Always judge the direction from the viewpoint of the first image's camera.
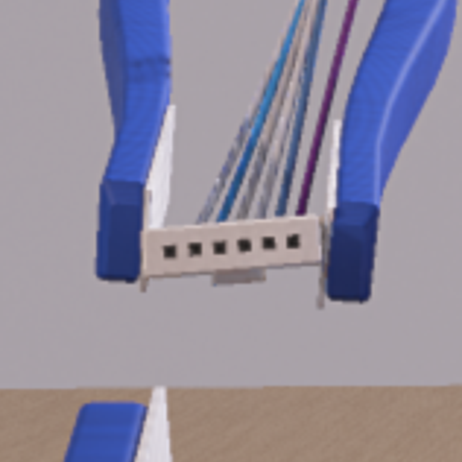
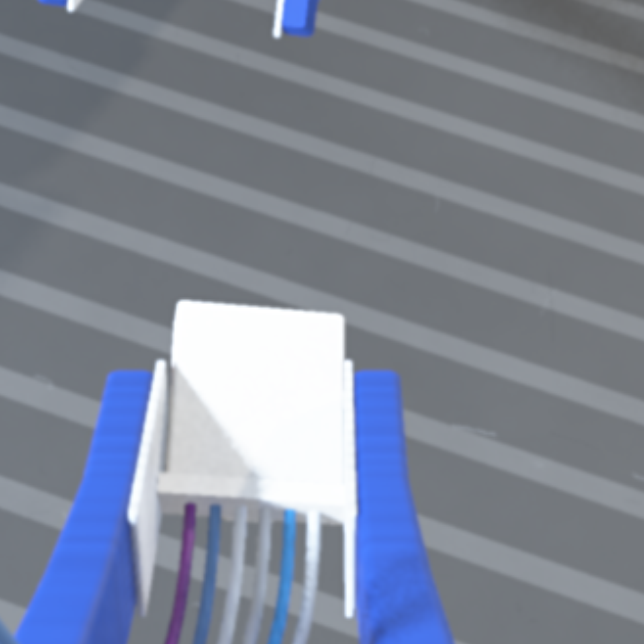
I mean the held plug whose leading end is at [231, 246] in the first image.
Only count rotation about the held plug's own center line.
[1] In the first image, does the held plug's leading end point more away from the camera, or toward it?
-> Toward
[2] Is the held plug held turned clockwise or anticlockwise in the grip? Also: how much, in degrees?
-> Anticlockwise, 10°
